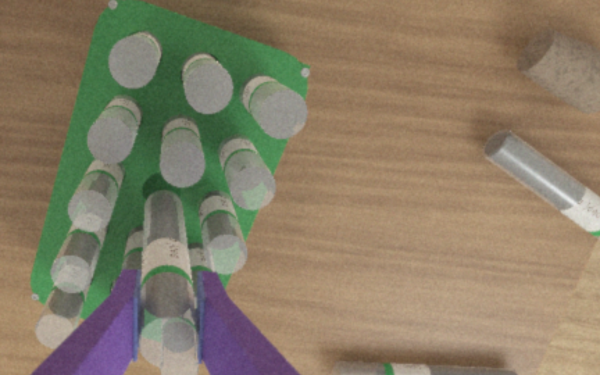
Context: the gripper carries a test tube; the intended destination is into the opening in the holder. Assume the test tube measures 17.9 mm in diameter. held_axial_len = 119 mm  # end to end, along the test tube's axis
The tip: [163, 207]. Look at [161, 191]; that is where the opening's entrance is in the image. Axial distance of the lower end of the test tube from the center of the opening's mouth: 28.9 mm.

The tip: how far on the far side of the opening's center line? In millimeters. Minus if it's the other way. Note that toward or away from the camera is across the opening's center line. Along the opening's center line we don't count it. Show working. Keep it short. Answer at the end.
Tip at [163, 207], opening at [161, 191]
Gap along the axis ≈ 28.9 mm
Pushed straight in, it lands at [164, 191]
Its miss has a component of 0.2 px nearer to the camera
Scale that way ≈ 1.89 px/mm
Offset = 0.2 / 1.89 = 0.1 mm
=> -0.1

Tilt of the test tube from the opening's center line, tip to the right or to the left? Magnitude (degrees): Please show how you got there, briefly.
Tip at [163, 207]
50 mm back along its center line: [165, 249]
If it were straight, that would be at [161, 244]
The difference has a component of 3.9 px to the right
At about 2.52 px/mm, that's 3.9 / 2.52 = 1.5 mm
Its back end leans asin(1.5 / 50) = 2° that way, so its tip points to the left
=> 2° left

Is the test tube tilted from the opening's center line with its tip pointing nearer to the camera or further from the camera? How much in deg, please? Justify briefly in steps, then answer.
Tip at [163, 207]
50 mm back along its center line: [165, 249]
If it were straight, that would be at [161, 244]
The difference has a component of 5.2 px further from the camera
At about 2.37 px/mm, that's 5.2 / 2.37 = 2.2 mm
Its back end leans asin(2.2 / 50) = 3° that way, so its tip points nearer to the camera
=> 3° nearer
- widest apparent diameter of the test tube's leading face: 34 px
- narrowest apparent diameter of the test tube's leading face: 32 px
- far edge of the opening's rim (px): [160, 210]
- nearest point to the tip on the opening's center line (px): [160, 207]
